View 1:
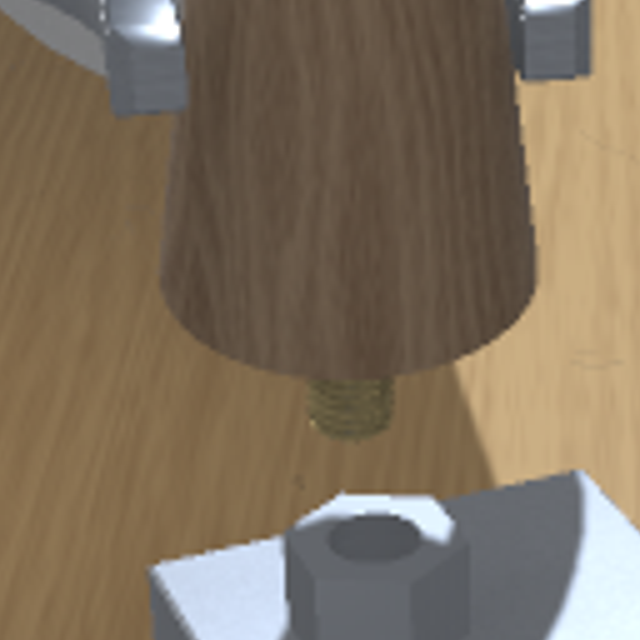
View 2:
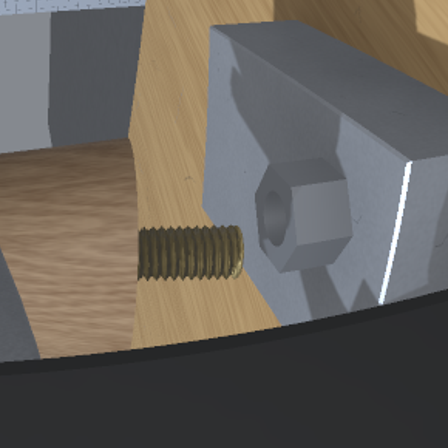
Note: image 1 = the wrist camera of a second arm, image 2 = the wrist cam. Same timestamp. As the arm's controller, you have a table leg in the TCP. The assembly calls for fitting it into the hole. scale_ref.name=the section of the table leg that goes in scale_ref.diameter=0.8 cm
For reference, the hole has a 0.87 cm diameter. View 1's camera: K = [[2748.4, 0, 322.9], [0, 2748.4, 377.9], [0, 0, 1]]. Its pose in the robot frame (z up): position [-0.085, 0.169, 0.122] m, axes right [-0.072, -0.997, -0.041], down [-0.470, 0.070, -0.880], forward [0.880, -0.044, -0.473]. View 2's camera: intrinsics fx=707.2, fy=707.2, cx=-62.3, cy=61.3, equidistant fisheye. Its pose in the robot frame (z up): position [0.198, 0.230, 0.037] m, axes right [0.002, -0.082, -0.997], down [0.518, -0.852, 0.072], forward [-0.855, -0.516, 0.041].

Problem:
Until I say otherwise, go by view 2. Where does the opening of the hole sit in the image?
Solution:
(274, 218)
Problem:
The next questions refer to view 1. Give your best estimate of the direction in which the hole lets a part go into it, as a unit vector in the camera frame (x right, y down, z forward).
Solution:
[0.04, 0.88, 0.47]
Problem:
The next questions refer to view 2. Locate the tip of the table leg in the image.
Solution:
(237, 251)
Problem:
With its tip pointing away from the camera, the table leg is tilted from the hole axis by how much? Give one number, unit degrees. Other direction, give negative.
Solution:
-6
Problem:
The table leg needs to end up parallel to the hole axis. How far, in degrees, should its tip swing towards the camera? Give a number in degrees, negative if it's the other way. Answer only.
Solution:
-6
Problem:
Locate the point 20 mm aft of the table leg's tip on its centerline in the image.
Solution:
(100, 253)
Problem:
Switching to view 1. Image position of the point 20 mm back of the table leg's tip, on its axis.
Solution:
(347, 234)
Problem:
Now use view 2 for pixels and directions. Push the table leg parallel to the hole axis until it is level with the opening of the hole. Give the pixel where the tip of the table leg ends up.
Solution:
(291, 243)
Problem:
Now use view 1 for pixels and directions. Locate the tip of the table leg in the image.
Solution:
(351, 417)
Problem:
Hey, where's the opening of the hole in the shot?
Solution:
(375, 537)
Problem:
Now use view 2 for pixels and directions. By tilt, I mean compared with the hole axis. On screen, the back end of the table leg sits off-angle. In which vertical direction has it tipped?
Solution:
Up
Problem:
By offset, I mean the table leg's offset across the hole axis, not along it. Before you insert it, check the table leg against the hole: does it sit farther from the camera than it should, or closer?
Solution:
Closer
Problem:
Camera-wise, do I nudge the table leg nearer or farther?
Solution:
farther
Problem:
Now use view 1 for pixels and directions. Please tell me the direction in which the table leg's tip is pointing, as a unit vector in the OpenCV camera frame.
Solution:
[0.02, 0.80, 0.60]
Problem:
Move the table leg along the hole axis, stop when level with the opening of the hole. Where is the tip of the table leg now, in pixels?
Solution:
(354, 500)
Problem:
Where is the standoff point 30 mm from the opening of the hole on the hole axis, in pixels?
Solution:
(363, 237)
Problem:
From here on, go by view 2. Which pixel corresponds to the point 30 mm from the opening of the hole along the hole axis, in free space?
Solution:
(86, 241)
